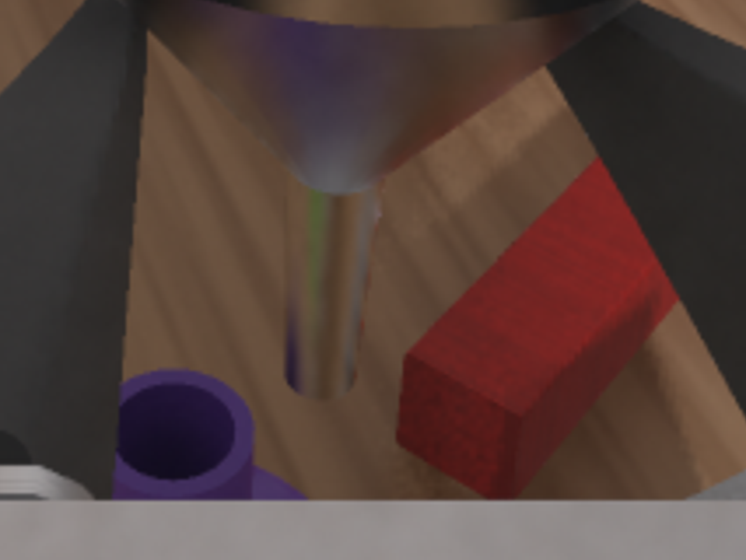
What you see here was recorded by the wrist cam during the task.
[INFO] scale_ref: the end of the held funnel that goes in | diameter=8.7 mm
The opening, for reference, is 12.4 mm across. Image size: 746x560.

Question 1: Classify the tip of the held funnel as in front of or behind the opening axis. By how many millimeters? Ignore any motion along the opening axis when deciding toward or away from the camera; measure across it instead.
In front, 1 mm
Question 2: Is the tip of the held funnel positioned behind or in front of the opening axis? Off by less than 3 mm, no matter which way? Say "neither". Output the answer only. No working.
neither
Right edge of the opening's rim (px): (235, 433)
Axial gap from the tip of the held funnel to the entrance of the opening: 10 mm
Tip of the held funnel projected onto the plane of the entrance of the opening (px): (315, 442)
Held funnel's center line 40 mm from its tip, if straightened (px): (341, 33)
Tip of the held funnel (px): (319, 372)
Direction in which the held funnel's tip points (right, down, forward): [-0.02, 0.85, 0.52]
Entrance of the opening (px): (173, 430)
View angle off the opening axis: 42°
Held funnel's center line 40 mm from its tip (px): (346, 33)
